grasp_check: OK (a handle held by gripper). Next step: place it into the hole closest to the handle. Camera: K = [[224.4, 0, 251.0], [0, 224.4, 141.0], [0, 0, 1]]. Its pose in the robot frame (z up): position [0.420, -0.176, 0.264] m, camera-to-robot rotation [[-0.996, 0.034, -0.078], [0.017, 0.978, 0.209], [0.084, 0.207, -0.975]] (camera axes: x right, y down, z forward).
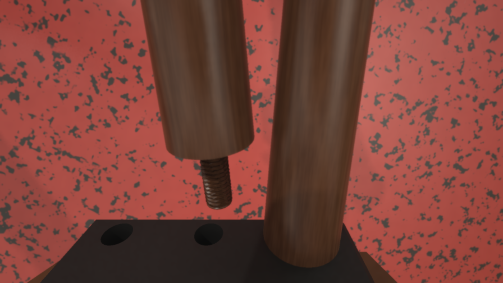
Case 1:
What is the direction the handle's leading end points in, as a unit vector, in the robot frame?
[-0.05, 0.97, -0.22]
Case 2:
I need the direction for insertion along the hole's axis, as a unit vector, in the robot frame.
[0.00, 0.98, -0.20]
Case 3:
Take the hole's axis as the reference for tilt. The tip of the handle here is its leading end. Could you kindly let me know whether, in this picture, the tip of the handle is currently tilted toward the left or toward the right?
The tip is tilted toward the right.
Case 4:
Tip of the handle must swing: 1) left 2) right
1
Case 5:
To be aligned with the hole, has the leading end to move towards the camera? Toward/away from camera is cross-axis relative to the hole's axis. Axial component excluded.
yes
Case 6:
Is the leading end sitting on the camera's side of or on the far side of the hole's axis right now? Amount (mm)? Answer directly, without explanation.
far side, 2 mm
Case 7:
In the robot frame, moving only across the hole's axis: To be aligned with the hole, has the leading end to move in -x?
no
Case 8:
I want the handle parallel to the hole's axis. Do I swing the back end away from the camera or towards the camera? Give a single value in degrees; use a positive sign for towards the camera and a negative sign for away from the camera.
-1
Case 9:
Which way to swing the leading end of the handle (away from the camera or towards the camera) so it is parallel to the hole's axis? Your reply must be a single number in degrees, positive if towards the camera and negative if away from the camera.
1
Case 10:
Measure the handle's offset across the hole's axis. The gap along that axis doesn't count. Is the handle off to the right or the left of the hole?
It's off to the right.
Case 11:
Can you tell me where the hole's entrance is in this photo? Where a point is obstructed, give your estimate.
(208, 233)
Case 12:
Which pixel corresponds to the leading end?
(219, 201)
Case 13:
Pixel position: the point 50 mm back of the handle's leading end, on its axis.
(194, 8)
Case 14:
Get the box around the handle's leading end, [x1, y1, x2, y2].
[206, 193, 232, 210]
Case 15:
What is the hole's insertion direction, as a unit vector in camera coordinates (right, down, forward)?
[0.00, 0.92, 0.40]
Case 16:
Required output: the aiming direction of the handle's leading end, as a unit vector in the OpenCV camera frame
[0.04, 0.91, 0.42]
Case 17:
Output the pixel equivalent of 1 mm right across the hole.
3.4
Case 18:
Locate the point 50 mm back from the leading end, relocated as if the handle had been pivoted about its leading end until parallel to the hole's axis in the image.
(206, 9)
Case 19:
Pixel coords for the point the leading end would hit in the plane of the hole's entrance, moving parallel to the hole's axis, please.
(221, 226)
